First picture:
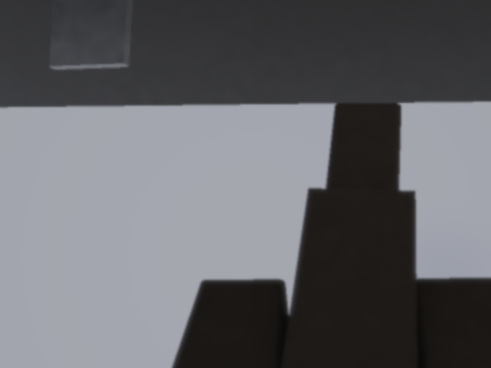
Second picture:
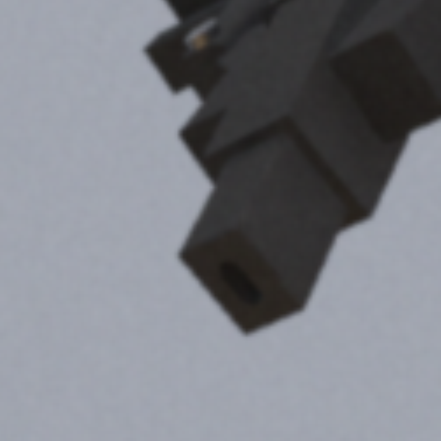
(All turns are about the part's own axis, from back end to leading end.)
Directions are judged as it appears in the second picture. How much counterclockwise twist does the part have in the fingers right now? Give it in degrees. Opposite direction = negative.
0
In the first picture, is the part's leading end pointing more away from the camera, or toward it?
away
